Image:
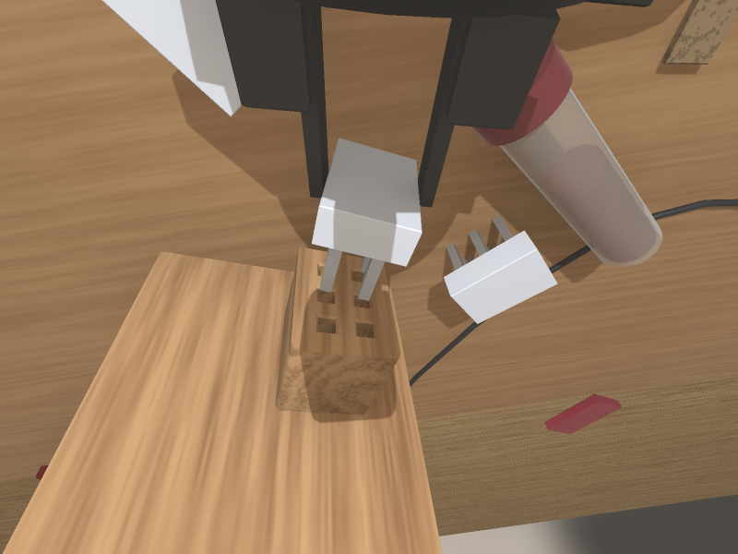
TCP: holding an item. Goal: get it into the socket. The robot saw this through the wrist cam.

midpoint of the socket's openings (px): (345, 297)
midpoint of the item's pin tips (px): (348, 265)
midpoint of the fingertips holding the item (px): (372, 188)
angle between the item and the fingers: 15°
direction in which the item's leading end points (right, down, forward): [-0.26, 0.68, 0.69]

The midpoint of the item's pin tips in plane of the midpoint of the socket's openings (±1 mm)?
no
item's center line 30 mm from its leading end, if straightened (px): (376, 186)
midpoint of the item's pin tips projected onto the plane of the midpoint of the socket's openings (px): (343, 279)

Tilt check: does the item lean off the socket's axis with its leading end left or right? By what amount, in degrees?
right, 1°

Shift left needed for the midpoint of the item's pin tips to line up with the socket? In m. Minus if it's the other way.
-0.0025

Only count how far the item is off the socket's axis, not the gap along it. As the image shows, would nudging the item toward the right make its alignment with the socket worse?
No

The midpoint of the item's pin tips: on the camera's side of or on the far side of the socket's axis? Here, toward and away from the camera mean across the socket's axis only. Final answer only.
far side

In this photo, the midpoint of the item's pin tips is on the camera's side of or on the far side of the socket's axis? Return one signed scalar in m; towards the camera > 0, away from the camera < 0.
-0.0081

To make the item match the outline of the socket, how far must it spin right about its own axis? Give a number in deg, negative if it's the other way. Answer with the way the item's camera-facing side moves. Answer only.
8

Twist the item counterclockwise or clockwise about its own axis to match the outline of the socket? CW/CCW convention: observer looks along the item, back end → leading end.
counterclockwise

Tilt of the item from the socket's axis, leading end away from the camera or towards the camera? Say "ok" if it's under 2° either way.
away
